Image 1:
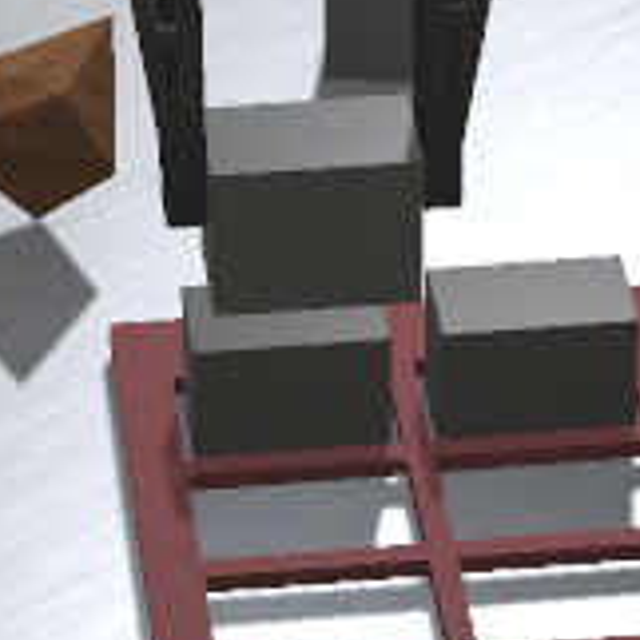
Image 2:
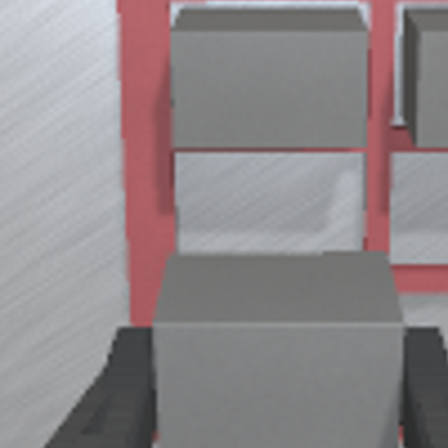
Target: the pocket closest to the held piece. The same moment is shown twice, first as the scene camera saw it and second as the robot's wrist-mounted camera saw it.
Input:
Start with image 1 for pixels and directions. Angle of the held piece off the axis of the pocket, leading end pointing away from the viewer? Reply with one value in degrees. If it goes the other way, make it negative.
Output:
0.0
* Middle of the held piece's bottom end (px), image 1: [311, 274]
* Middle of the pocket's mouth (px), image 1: [305, 508]
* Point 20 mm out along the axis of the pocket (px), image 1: [303, 389]
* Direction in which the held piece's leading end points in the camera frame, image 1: [0.02, 0.73, 0.69]
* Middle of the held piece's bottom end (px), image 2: [277, 313]
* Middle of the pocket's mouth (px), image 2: [270, 213]
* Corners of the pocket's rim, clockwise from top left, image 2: [172, 153], [367, 153], [364, 271], [176, 271]
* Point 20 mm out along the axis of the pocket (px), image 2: [269, 259]
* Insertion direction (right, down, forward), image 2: [0.00, -0.30, 0.96]
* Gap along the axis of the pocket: 38.6 mm
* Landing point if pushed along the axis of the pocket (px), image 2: [277, 214]
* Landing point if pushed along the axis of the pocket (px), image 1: [313, 508]
